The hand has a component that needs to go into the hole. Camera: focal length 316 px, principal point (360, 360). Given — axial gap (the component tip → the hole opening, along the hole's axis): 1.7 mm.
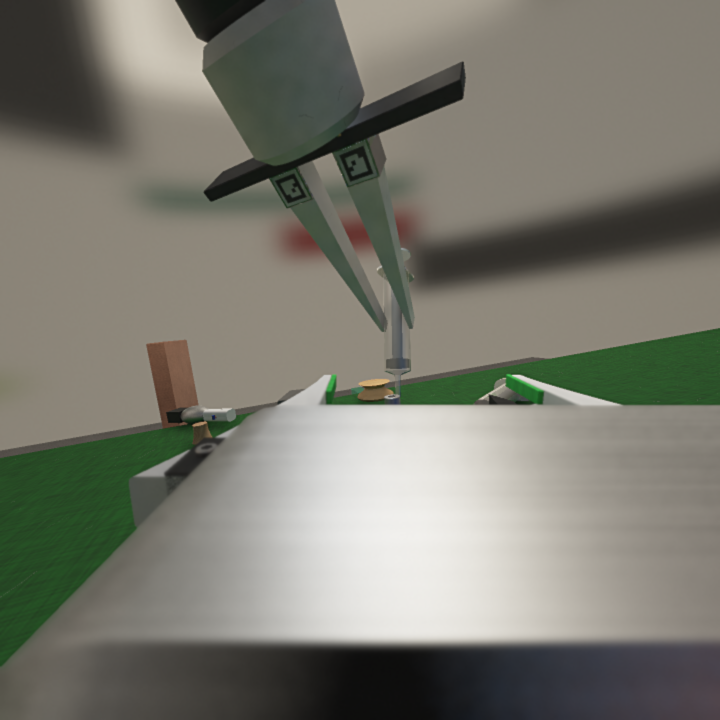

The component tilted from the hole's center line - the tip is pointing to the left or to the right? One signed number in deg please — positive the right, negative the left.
-5

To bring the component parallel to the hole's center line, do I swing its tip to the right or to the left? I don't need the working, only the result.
Right

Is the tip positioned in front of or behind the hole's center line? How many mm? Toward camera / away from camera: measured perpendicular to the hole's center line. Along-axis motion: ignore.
Hard to tell from this view: somewhere between 16 mm in front and 3 mm in front. A closer look or another angle would help.

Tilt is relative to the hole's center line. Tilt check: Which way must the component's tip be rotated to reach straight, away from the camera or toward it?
The tip must be rotated 14° away from the camera.

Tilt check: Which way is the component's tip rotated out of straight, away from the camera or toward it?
The tip is rotated 14° toward the camera.

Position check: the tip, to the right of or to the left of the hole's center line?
Right

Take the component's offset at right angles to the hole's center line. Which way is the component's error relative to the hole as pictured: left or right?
Right

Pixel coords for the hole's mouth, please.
(391, 396)

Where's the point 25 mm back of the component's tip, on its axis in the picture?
(397, 362)

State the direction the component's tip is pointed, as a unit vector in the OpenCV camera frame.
[0.00, 0.99, -0.12]

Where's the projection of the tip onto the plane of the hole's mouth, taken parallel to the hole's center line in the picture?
(398, 399)

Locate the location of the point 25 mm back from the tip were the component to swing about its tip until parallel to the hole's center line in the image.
(394, 362)
